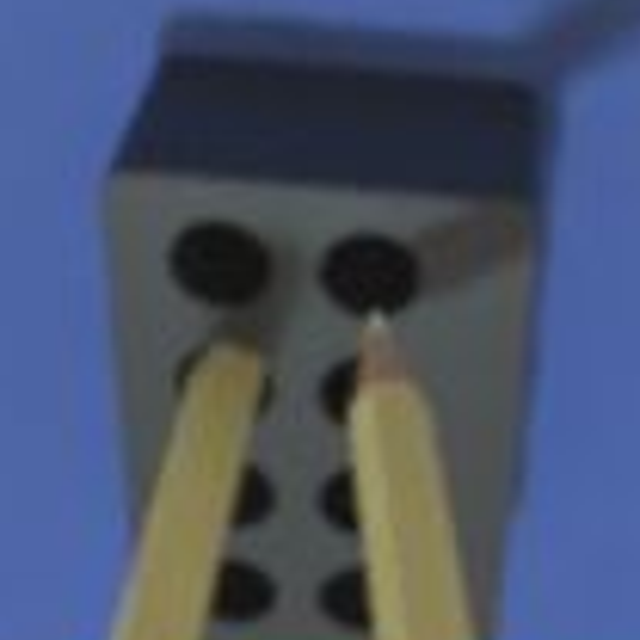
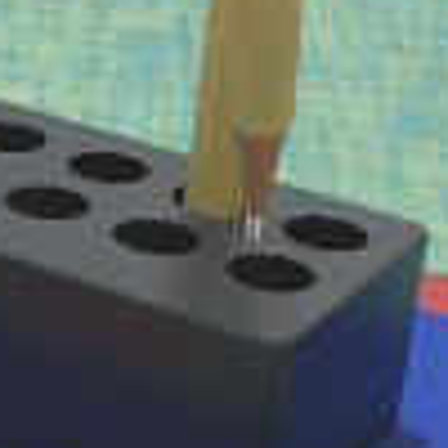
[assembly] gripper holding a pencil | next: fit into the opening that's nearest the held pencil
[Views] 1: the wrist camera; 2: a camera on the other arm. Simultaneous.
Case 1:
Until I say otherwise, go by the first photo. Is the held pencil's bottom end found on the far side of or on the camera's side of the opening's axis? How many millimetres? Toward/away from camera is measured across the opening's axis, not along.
2.8 mm to the far side
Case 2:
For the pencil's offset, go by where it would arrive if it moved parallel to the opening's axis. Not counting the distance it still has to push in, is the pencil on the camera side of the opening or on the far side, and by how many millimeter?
On the far side, 2.8 mm.
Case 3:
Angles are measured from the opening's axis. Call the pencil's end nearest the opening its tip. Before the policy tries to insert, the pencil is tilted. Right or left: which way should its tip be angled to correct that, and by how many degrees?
Right, 10 degrees
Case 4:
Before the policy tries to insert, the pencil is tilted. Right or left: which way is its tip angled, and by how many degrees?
Left, 10 degrees
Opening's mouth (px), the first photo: (370, 276)
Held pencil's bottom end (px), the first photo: (374, 315)
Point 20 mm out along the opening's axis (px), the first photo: (354, 371)
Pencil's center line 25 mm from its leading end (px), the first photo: (393, 441)
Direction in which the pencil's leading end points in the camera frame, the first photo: [-0.17, -0.61, 0.78]
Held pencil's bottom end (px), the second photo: (253, 241)
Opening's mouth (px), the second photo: (271, 272)
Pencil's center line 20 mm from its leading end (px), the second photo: (261, 117)
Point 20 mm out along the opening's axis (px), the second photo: (290, 140)
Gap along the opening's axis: 4.2 mm
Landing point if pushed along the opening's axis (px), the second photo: (249, 269)
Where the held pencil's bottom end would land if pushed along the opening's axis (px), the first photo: (377, 297)
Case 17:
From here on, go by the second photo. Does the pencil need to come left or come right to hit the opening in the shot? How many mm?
Right, 3.1 mm
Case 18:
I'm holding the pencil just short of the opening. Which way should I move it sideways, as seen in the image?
Right.
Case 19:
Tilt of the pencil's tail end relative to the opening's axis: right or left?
Left
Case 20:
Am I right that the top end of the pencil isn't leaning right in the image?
Yes
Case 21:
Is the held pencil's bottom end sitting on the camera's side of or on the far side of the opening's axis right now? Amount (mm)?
0.3 mm to the far side
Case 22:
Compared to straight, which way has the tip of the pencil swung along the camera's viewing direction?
Away from the camera
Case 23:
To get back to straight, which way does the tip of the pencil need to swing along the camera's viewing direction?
Toward the camera
